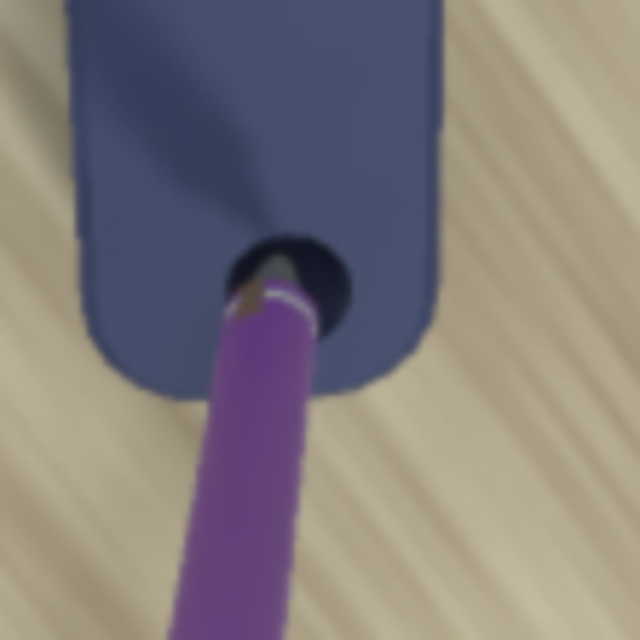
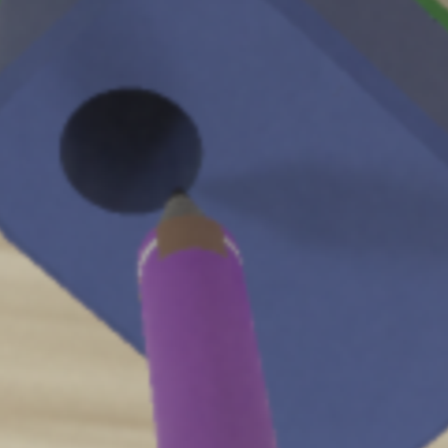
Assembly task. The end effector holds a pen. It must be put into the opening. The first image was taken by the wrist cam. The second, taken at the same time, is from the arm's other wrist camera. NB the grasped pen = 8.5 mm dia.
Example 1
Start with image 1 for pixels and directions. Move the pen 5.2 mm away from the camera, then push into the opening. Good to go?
No. Swing the pen's tail end 7.4° right, pivoting on its leading end. Then make that move, and guide it straight in.
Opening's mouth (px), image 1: (288,292)
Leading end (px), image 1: (280,252)
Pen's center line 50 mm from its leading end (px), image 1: (242,527)
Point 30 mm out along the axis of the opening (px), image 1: (313,448)
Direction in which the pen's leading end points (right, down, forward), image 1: [0.13, -0.42, 0.90]
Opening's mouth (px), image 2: (130,152)
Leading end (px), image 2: (178,191)
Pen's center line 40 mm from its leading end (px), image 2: (210,405)
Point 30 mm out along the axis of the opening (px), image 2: (111,331)
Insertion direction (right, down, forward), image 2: [0.00, -0.43, 0.91]
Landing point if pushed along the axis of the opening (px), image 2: (178,183)
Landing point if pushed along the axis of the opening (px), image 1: (279,245)
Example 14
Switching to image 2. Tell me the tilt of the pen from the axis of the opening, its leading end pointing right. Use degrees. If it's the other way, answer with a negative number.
-5.0
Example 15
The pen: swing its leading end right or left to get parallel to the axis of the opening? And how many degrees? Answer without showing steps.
Right, 5.0°
